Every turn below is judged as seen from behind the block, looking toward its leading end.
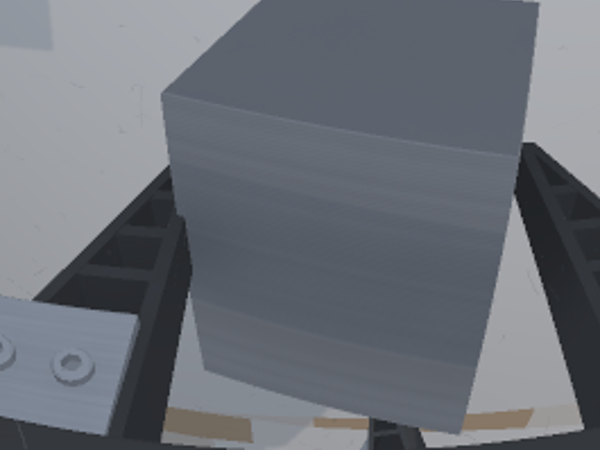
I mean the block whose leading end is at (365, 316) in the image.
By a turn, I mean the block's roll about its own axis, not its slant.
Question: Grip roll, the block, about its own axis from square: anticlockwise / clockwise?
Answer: clockwise
